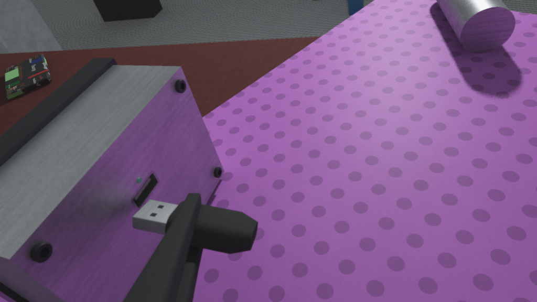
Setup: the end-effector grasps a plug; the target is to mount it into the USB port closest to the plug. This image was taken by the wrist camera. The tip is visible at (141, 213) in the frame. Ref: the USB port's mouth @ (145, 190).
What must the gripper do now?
Tilt the plug's tail end 15° towards the camera, pivoting on its tip. Twist it 25° counterclockwise, as seen from its tail end. Shift the plug 8 mm up in the image and 5 mm away from the camera. Then guide it straight in.
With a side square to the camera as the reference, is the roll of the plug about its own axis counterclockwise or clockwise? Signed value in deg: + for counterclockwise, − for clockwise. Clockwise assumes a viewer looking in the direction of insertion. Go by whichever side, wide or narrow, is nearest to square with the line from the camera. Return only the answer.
+36
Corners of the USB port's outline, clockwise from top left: (152, 172), (158, 181), (139, 208), (132, 199)
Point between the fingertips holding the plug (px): (197, 217)
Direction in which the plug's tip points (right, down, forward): [-0.98, -0.16, 0.13]
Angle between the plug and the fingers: 80°
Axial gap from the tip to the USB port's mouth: 5 mm
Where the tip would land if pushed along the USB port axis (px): (130, 210)
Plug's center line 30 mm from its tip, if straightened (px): (218, 229)
